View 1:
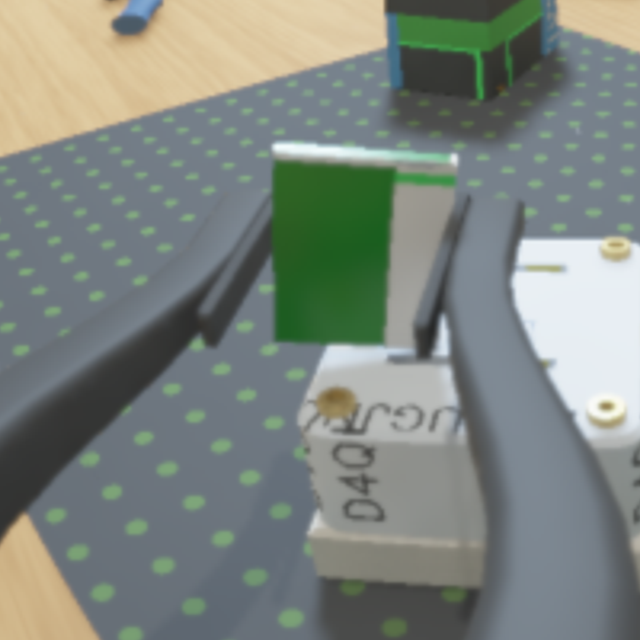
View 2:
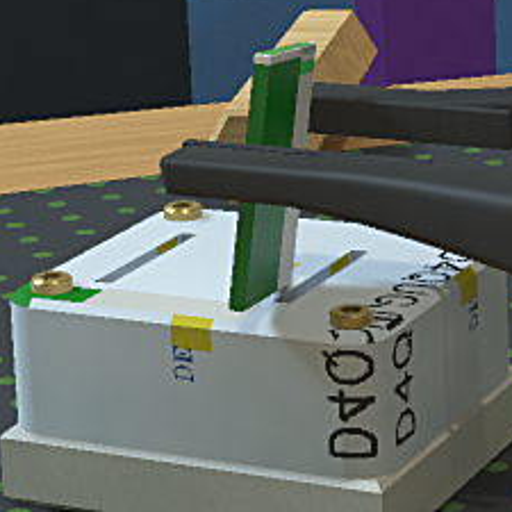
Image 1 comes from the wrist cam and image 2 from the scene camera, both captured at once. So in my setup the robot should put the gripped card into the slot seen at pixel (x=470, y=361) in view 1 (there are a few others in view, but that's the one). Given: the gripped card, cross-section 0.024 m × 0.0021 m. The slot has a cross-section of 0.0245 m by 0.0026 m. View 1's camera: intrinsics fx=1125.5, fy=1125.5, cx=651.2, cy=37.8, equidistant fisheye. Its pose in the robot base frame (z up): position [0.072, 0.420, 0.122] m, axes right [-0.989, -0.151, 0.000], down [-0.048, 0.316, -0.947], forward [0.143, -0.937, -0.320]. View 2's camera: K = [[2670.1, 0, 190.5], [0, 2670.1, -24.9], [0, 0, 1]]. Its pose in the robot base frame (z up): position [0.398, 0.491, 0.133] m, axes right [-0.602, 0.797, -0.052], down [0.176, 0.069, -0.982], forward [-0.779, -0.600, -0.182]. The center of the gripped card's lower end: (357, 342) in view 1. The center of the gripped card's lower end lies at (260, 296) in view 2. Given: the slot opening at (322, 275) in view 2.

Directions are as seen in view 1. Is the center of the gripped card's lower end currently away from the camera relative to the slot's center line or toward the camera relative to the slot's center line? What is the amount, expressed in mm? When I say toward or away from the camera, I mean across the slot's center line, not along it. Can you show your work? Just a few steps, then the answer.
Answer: View 1: bottom at (357, 342), slot at (470, 361)
View 2: bottom at (260, 296), slot at (322, 275)
Let g be the gap along the axis, d the offset away from view 1's camera, and s the offset to the right in view 1
s ≈ -15.9 mm
In view 1 it looks 3.9 mm out along the axis: 0.82 g + 0.57 d + 0.03 s = 3.9
In view 2 it looks -8.0 mm across the axis (right is positive): -0.98 d + 0.21 s = -8.0
Solving: g = 2.0 mm, d = 4.8 mm
Answer: Away, 4.8 mm
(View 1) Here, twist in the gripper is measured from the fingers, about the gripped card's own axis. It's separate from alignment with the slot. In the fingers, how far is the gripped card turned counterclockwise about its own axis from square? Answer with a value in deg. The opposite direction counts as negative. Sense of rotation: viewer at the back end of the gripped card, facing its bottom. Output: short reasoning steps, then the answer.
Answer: Across its bottom, its midline runs from (274, 338) to (439, 346)
Square in the fingers, that would run from (277, 327) to (438, 357)
So it's rolled about 12° counterclockwise
Answer: 12
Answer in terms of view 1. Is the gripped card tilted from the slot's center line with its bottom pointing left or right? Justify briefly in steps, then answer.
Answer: Bottom at (357, 342)
30 mm back along its center line: (364, 166)
If it were straight, that would be at (331, 154)
The difference has a component of 32.7 px right
At about 7.54 px/mm, that's 32.7 / 7.54 = 4.3 mm
Its back end leans asin(4.3 / 30) = 8° that way, so its bottom points left
Answer: Left
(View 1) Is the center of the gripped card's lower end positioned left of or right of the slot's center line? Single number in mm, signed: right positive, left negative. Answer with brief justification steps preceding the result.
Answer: Bottom at (357, 342), slot at (470, 361)
Gap along the axis ≈ 2.0 mm
Pushed straight in, it lands at (358, 354)
Its miss has a component of 109.8 px left
Scale that way ≈ 6.93 px/mm
Offset = 109.8 / 6.93 = 15.8 mm
Answer: -15.8
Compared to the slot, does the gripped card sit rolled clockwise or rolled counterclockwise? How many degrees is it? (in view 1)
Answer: Counterclockwise, 12°
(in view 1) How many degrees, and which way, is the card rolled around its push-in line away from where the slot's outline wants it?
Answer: 12° counterclockwise.
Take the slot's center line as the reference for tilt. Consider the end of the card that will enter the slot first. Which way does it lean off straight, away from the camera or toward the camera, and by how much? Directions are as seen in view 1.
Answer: Away from the camera, 7°
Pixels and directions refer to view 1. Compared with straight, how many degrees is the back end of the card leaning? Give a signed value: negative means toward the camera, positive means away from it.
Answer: -7°
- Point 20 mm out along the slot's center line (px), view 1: (459, 239)
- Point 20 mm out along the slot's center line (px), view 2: (315, 129)
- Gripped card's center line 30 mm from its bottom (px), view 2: (285, 63)
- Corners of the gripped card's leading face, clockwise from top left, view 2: (227, 310), (276, 281), (291, 283), (244, 313)
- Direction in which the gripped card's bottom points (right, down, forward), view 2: [-0.10, 0.99, 0.07]
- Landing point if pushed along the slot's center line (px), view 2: (261, 311)
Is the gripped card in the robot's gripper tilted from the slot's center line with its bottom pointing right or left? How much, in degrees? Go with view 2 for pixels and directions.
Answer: Left, 9°
